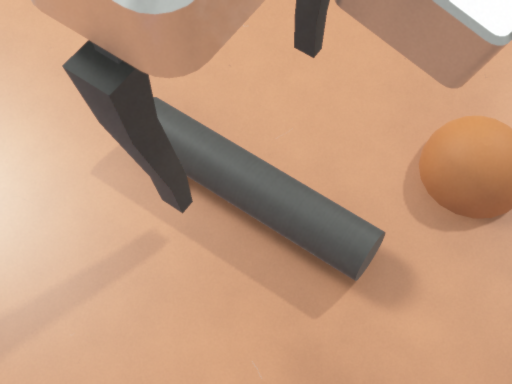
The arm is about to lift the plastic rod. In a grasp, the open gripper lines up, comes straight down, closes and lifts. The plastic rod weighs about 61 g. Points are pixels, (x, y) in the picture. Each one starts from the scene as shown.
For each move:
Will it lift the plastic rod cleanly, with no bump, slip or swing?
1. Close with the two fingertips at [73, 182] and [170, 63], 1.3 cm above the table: No.
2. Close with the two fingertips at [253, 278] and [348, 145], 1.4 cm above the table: Yes.
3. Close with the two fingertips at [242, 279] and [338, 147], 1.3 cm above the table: Yes.
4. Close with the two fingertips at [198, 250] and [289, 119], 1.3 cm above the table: Yes.
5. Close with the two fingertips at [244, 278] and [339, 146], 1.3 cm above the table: Yes.
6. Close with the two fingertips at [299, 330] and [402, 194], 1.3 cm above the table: Yes.
